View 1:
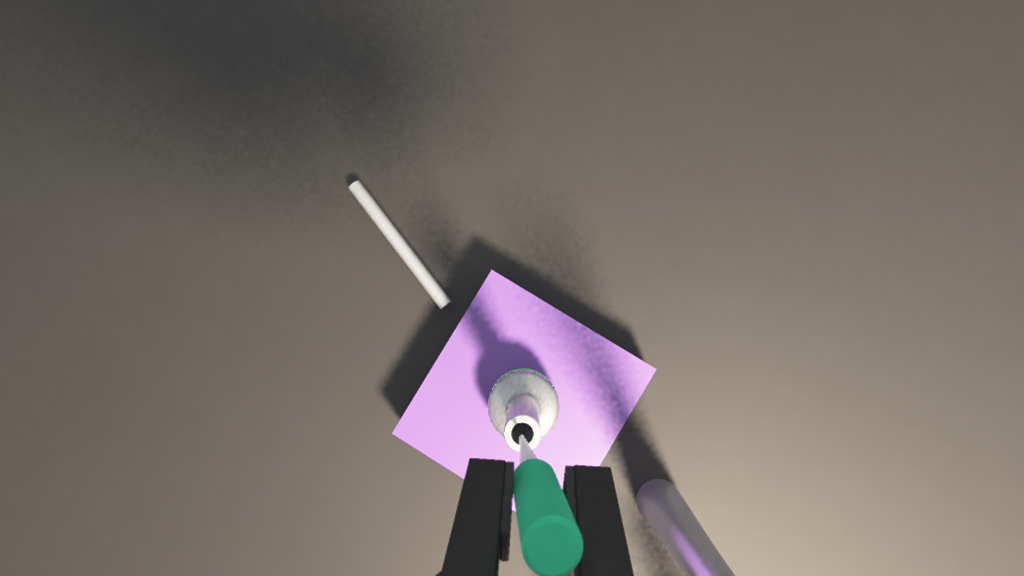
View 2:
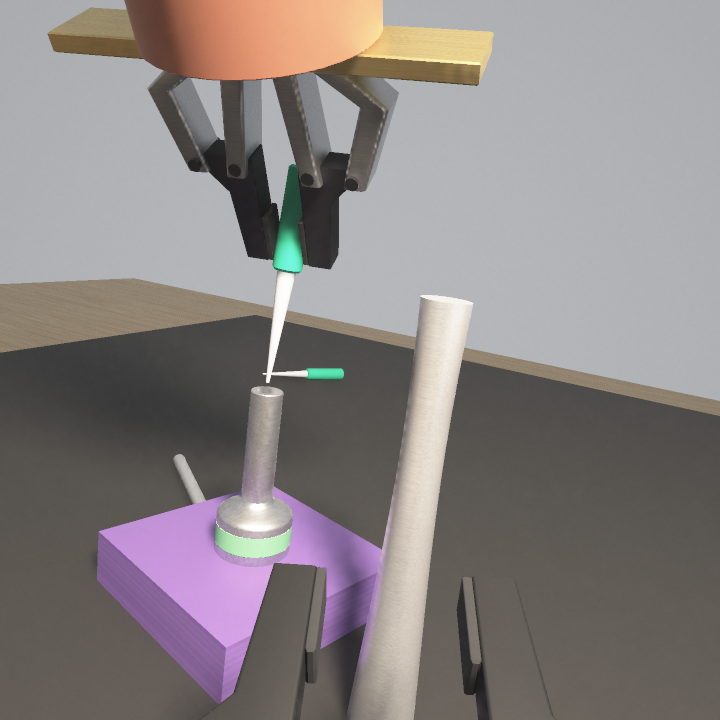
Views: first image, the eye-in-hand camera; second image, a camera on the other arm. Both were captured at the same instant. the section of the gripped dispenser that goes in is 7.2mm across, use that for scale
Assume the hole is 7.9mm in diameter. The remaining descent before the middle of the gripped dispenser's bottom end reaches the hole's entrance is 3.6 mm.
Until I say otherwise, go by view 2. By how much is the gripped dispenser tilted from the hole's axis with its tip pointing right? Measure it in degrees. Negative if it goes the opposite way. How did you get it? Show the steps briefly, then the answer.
Tip at (267, 382)
50 mm back along its center line: (288, 258)
If it were straight, that would be at (279, 256)
The difference has a component of 9.1 px right
At about 2.65 px/mm, that's 9.1 / 2.65 = 3.4 mm
Its back end leans asin(3.4 / 50) = 4° that way, so its tip points left
Answer: -4

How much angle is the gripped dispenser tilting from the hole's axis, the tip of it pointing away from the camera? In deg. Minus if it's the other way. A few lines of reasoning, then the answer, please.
If it were straight, the gripped dispenser would be seen about 74° from end-on
It's seen about 72° from end-on
Its back end leans 74 - 72 = 2° closer to the camera, so its tip points farther from the camera
Answer: 2
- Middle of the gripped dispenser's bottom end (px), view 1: (521, 436)
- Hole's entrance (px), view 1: (522, 433)
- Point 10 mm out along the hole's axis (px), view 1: (522, 440)
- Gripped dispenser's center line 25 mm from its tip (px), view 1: (527, 457)
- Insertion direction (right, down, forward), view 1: [0.03, 0.06, 1.00]
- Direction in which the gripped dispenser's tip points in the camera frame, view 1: [-0.05, 0.04, 1.00]
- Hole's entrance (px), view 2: (267, 390)
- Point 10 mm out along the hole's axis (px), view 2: (269, 366)
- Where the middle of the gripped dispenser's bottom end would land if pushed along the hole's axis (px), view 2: (266, 390)
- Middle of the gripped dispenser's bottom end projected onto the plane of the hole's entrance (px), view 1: (521, 434)
